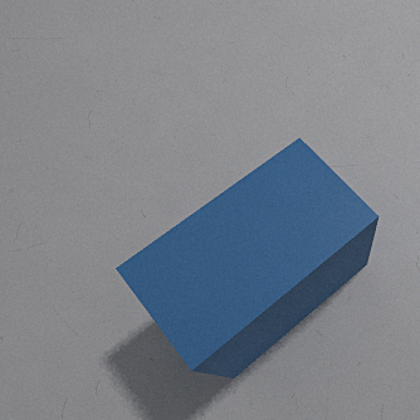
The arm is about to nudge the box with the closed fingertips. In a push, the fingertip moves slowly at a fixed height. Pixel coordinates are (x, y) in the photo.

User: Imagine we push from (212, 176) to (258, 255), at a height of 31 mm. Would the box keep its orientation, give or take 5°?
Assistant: Yes.
